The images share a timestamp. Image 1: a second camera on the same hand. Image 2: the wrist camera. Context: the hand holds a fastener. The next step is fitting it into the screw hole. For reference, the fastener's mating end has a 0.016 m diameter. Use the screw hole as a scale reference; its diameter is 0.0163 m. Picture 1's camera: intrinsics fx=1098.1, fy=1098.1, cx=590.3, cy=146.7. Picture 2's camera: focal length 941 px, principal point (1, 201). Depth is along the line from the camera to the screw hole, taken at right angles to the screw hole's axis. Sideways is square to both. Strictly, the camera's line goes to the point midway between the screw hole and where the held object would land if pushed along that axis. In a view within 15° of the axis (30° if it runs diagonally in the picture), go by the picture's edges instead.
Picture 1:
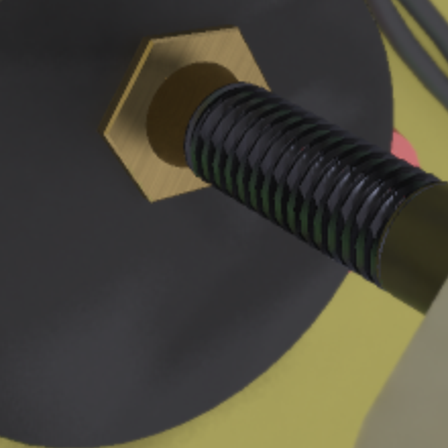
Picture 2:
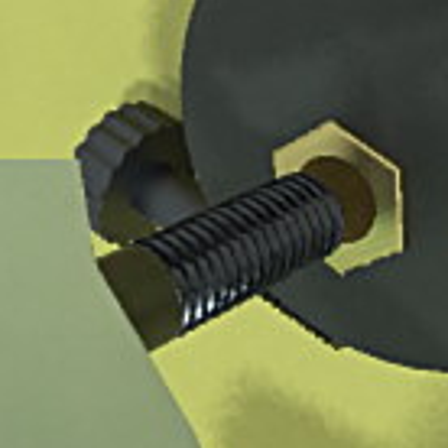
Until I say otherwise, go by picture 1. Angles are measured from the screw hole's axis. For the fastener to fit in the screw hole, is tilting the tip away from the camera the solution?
Yes
